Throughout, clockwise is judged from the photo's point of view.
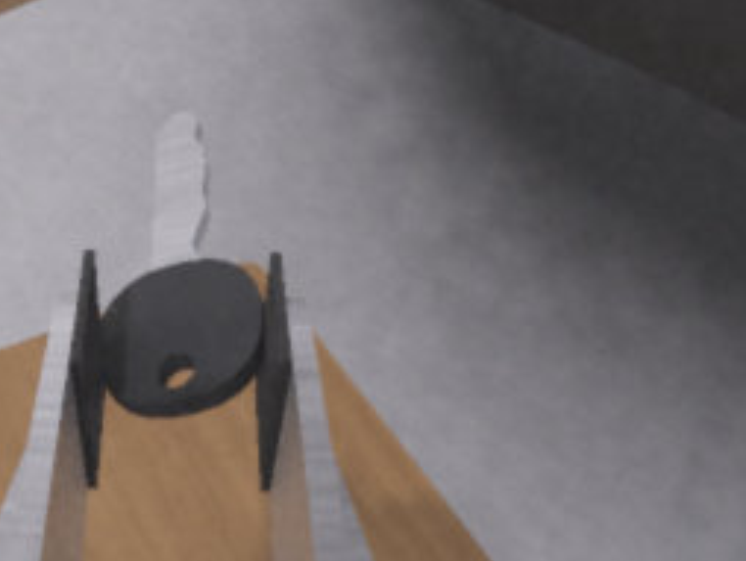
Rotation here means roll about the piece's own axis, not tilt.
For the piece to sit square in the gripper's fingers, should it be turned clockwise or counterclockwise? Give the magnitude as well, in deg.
clockwise, 20.1 deg
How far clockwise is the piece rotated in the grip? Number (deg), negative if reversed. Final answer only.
-20.1
